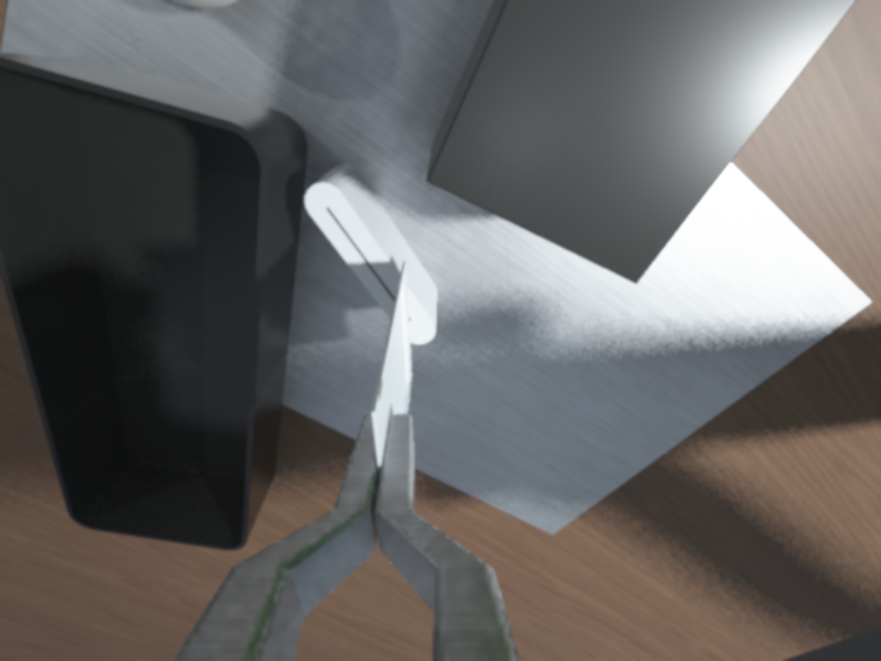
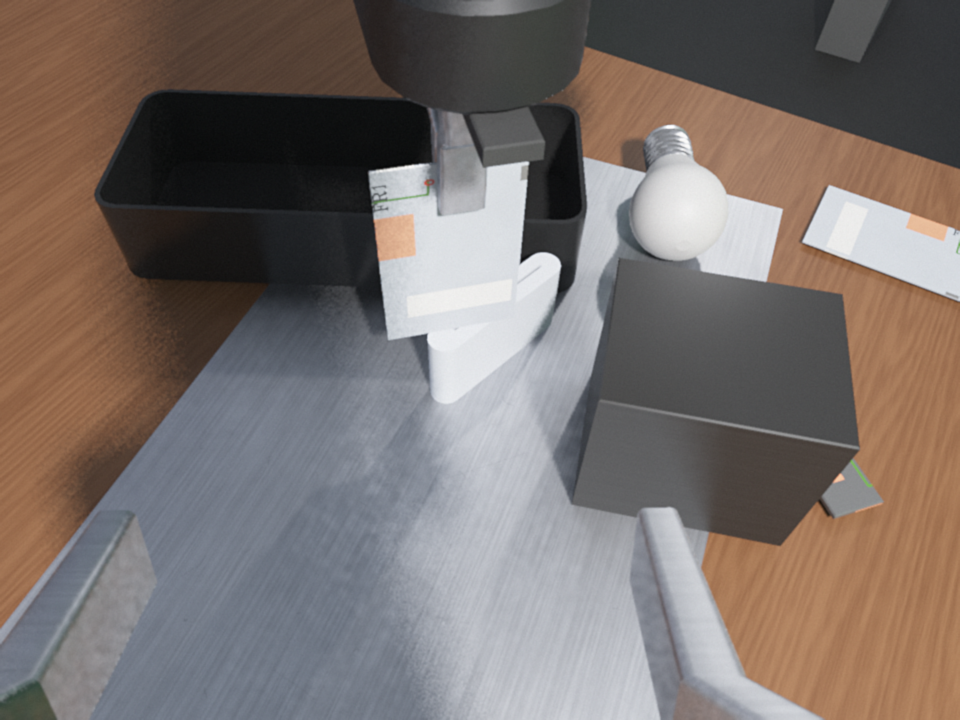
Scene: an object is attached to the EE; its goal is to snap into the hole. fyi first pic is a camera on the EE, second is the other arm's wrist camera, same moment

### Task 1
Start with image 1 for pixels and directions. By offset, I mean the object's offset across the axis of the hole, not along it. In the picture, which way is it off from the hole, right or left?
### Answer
right
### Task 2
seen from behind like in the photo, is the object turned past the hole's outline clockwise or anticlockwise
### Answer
clockwise
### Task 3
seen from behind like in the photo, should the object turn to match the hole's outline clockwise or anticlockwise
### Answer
anticlockwise
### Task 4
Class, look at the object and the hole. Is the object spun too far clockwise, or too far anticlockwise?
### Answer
clockwise
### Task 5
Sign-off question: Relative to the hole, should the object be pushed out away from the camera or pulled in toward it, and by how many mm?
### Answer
In toward the camera, 19.3 mm
